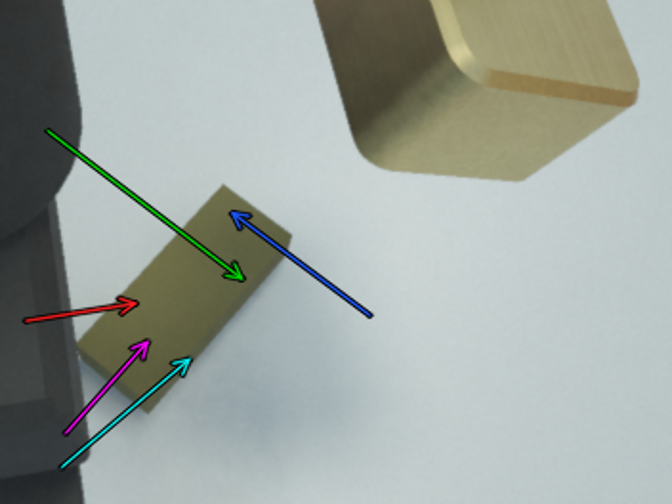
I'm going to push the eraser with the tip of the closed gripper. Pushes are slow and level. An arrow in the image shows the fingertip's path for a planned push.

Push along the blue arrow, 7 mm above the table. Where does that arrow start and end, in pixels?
From [370, 315] to [232, 213]

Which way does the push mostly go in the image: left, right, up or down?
left

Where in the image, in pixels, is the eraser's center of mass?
[186, 296]

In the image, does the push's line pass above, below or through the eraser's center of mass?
Above it

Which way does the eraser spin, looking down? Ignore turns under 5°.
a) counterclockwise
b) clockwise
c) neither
a
